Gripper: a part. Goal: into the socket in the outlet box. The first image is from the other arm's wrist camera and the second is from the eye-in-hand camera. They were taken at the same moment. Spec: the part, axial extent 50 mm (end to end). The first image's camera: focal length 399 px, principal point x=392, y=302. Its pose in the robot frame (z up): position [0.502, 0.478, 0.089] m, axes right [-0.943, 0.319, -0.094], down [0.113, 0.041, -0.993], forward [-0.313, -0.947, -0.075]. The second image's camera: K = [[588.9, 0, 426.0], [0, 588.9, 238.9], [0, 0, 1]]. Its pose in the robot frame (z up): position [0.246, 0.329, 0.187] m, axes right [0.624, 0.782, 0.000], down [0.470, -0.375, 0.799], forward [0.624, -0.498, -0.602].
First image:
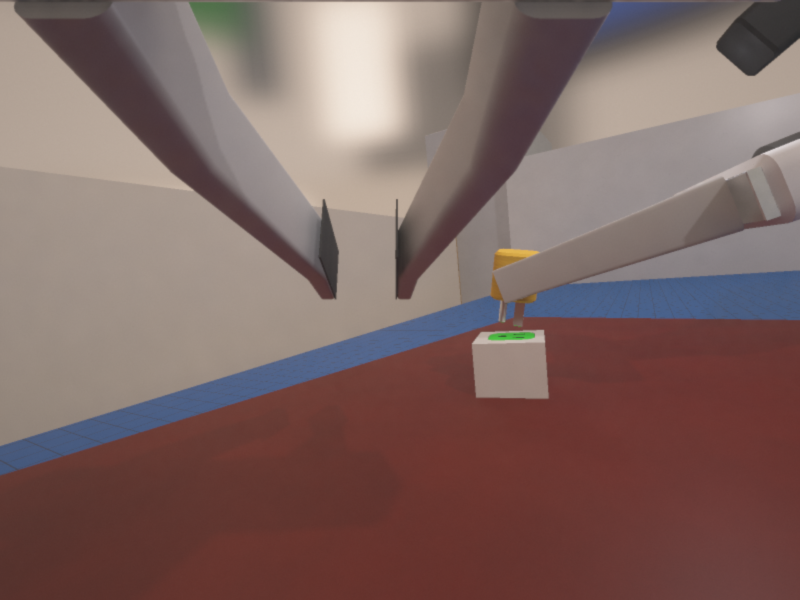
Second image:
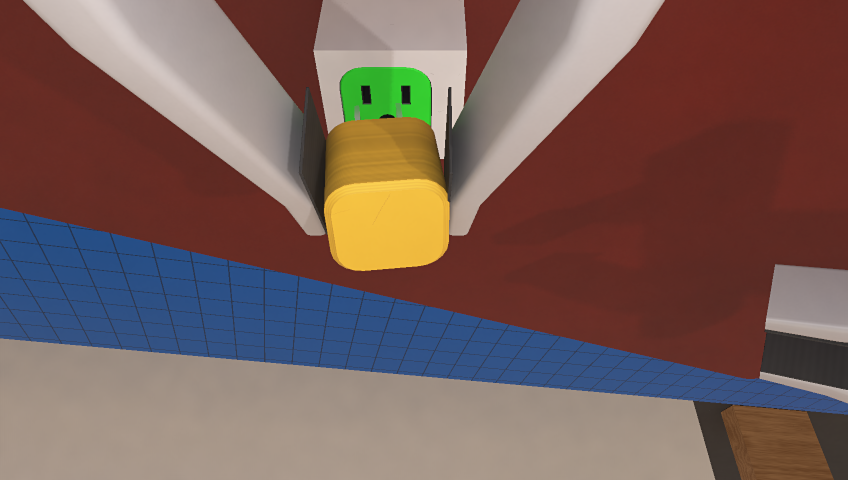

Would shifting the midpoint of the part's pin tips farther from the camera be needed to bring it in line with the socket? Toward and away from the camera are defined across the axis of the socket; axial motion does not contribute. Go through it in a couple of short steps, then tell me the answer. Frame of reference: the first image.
The first image: leading end at x=510, y=322, socket at x=511, y=336
The second image: leading end at x=379, y=126, socket at x=386, y=107
Let g be the gap along the axis, d the offset away from the first image's camera, and s the offset to the right in the first image
s ≈ 0.2 mm
In the first image it looks 9.5 mm out along the axis: 0.98 g + 0.18 d = 9.5
In the second image it looks -2.1 mm across the axis (right is positive): -0.99 d - 0.17 s = -2.1
Solving: g = 9.3 mm, d = 2.1 mm
So: No

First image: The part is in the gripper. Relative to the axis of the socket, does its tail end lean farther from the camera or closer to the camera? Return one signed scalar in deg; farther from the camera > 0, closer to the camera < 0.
-7

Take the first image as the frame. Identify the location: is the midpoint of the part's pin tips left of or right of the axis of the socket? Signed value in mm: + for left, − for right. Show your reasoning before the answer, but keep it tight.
Leading end at x=510, y=322, socket at x=511, y=336
Gap along the axis ≈ 9.3 mm
Pushed straight in, it lands at x=511, y=335
Its miss has a component of 0.2 px right
Scale that way ≈ 1.47 px/mm
Offset = 0.2 / 1.47 = 0.1 mm
So: -0.1

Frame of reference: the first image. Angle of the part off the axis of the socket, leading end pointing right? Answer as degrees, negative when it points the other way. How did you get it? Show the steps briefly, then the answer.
Leading end at x=510, y=322
50 mm back along its center line: x=518, y=252
If it were straight, that would be at x=505, y=251
The difference has a component of 13.0 px right
At about 1.52 px/mm, that's 13.0 / 1.52 = 8.6 mm
Its tail end leans asin(8.6 / 50) = 10° that way, so its leading end points left
So: -10
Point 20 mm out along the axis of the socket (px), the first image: x=509, y=307
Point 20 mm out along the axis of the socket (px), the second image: x=384, y=150
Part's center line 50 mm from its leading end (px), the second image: x=389, y=231
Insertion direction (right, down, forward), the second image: [0.00, -0.80, 0.60]
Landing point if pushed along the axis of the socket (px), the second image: x=380, y=107
